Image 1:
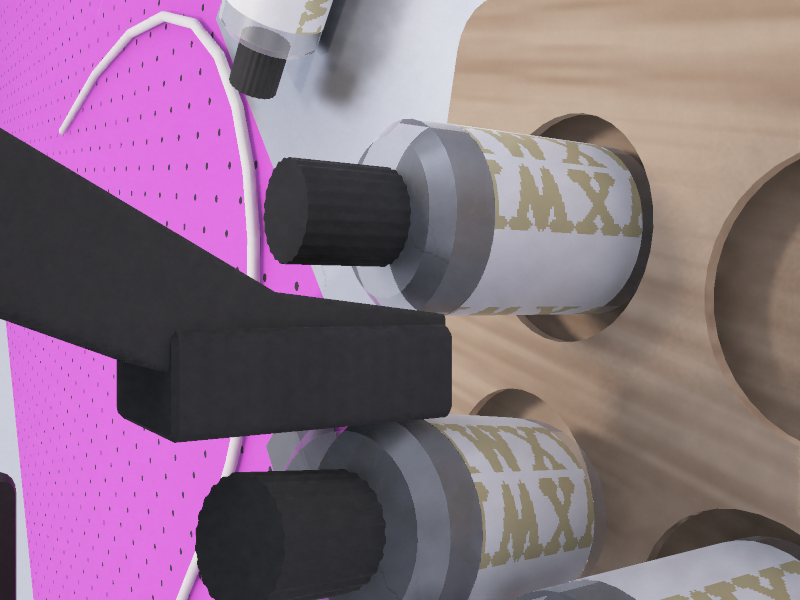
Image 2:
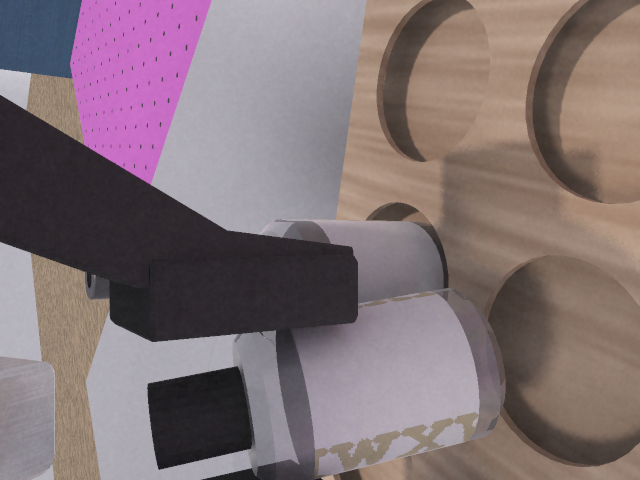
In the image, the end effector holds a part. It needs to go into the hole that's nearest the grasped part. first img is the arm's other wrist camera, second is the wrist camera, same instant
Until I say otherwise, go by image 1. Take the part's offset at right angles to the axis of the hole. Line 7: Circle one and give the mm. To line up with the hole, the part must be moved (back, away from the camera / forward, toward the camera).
Back, away from the camera, 10.0 mm
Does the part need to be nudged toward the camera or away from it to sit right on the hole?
Away from it
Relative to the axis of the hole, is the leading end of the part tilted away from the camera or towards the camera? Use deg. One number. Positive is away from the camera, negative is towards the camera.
+20
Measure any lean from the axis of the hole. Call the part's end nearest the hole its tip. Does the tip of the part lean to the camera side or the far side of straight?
It leans to the far side, by 20°.
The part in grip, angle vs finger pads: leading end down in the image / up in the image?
down
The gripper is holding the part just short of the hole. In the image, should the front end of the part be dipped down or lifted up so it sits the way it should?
up
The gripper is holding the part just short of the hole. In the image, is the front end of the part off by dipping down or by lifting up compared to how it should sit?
down
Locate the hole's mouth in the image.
(516, 494)
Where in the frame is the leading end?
(530, 508)
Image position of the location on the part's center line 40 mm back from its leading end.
(297, 535)
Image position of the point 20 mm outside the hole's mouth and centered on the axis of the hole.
(394, 515)
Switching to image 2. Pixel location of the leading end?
(472, 358)
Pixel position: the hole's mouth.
(557, 358)
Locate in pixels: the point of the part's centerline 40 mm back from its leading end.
(204, 415)
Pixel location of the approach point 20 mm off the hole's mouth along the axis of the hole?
(455, 376)
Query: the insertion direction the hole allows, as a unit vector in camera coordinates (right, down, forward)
[0.84, 0.00, 0.54]
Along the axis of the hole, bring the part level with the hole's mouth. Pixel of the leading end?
(501, 354)
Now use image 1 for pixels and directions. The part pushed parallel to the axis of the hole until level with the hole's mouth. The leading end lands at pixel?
(568, 502)
